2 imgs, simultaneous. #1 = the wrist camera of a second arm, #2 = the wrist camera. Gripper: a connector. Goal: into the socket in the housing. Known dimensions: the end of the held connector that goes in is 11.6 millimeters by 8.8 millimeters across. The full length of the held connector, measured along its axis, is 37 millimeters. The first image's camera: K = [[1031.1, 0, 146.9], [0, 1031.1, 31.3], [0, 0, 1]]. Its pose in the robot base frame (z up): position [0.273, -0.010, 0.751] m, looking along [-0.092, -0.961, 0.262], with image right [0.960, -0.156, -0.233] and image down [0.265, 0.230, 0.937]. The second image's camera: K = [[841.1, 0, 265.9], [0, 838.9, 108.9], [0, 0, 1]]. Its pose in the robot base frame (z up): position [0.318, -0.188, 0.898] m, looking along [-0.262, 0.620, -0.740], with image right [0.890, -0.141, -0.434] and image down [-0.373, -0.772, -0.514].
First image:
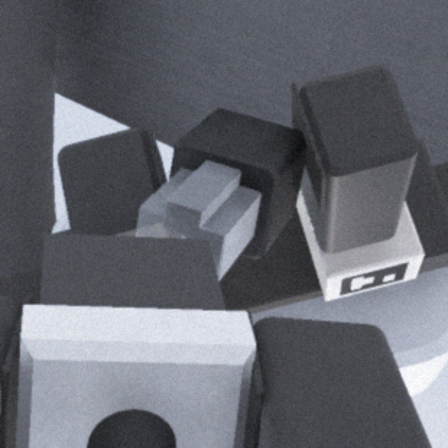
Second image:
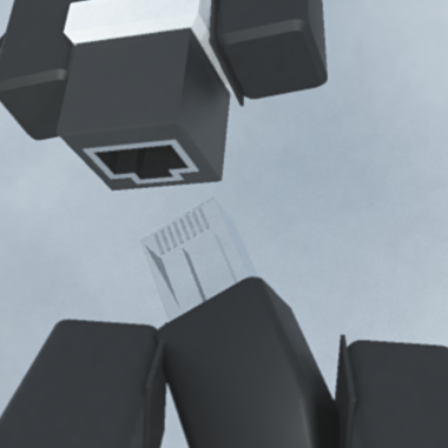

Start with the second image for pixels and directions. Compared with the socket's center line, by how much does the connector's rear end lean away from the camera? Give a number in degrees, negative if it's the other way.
-14
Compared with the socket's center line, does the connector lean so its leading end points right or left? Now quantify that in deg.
left, 23°
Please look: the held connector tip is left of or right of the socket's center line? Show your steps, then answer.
Leading end at [186, 228], socket at [141, 160]
Gap along the axis ≈ 10.2 mm
Pushed straight in, it lands at [194, 162]
Its miss has a component of 52.8 px right
Scale that way ≈ 6.96 px/mm
Offset = 52.8 / 6.96 = 7.6 mm
So: right
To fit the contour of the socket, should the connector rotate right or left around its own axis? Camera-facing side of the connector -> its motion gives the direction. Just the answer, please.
right
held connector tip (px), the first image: [178, 244]
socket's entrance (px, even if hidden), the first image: [121, 304]
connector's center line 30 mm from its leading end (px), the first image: [250, 165]
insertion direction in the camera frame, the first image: [0.07, 0.30, -0.95]
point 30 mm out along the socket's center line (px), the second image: [108, 368]
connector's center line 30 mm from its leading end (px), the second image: [267, 429]
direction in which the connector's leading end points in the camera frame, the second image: [-0.37, -0.69, 0.62]
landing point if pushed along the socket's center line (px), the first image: [186, 289]
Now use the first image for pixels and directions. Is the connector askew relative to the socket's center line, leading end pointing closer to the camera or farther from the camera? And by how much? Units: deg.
closer, 7°
